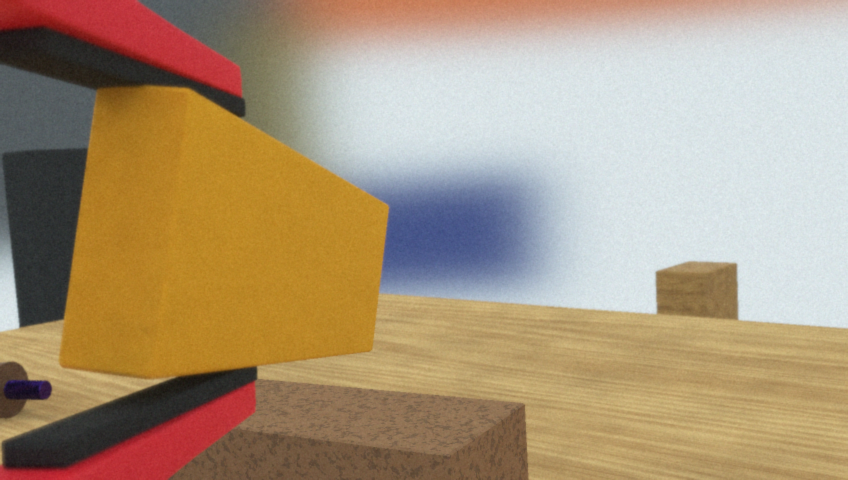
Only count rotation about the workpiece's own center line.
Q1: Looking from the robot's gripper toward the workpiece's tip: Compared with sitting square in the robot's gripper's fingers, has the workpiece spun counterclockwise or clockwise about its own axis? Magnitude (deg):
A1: 8° clockwise
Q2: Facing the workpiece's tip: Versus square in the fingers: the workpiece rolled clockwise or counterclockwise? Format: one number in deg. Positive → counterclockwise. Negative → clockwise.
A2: 8
